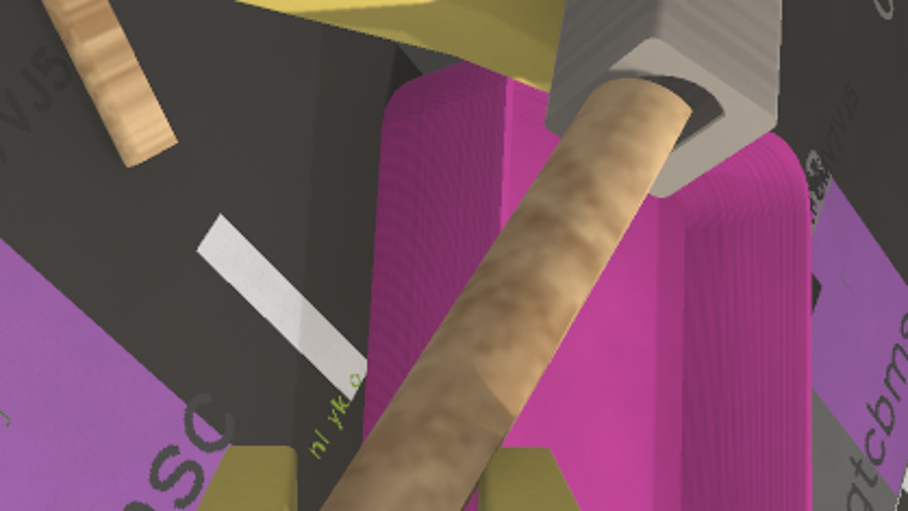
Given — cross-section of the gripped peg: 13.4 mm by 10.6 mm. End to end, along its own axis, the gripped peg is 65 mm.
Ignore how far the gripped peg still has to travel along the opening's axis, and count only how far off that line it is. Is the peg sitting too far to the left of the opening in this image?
Yes
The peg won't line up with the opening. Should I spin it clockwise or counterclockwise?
Spin it 24.1° clockwise.
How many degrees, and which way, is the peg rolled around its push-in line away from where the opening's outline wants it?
24.1° counterclockwise.
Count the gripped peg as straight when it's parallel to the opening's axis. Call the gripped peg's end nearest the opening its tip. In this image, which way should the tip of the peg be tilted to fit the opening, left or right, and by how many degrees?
Left, 17.1 degrees
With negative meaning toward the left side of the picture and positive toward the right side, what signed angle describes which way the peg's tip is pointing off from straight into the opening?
+17.1°
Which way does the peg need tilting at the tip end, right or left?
Left
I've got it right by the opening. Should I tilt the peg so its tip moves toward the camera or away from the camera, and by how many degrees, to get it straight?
Tip toward the camera, 3.8°
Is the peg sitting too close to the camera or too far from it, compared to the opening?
Too close
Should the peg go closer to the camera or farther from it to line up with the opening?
Farther
